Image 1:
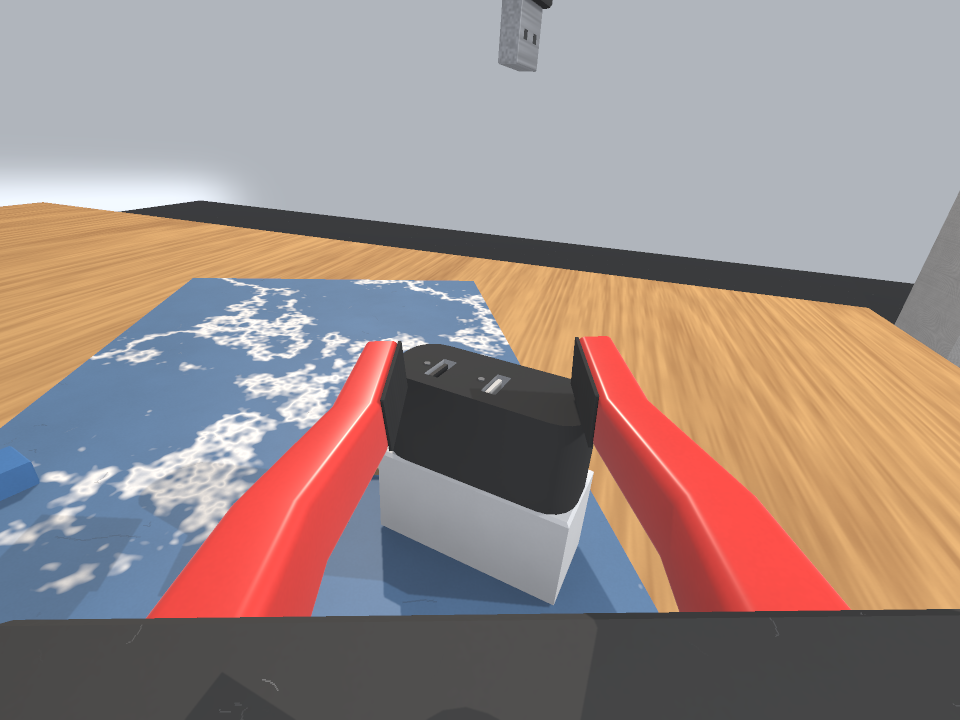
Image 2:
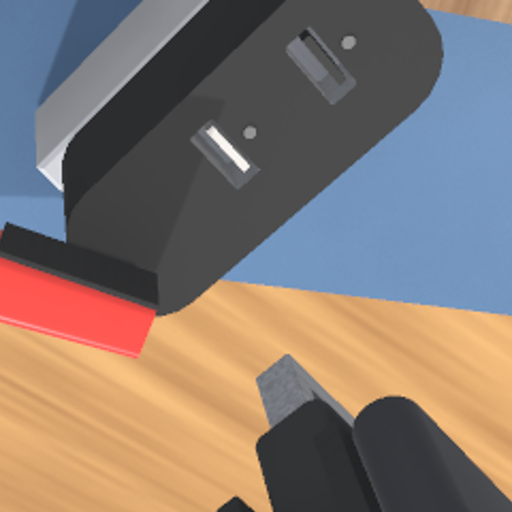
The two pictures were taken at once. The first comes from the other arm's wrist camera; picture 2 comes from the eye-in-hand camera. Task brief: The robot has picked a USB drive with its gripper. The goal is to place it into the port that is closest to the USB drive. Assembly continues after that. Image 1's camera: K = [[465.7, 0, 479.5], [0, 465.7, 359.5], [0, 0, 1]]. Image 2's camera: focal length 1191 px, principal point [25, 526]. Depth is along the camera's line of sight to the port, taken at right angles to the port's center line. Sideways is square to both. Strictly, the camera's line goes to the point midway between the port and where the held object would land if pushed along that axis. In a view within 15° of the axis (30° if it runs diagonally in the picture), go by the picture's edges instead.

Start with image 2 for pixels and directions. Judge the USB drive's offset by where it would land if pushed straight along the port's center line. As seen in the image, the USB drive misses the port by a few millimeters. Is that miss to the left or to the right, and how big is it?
To the left, 1 mm

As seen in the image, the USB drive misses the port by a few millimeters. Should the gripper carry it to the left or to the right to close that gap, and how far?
To the right, 1 mm

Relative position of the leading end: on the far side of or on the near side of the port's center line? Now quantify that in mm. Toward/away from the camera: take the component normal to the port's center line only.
3 mm to the near side

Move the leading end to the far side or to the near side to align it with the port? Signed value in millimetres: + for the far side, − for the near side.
3
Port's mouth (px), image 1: [496, 384]
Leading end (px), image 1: [517, 68]
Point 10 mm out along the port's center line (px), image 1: [499, 354]
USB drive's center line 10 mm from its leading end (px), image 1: [522, 12]
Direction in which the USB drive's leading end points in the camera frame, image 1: [-0.06, 0.90, 0.44]
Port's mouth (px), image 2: [224, 154]
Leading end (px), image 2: [305, 398]
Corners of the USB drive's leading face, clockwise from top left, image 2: [253, 378], [287, 351], [356, 419], [322, 444]
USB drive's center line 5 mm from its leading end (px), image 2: [314, 423]
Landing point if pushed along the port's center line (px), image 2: [211, 138]
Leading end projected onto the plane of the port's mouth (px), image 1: [490, 389]
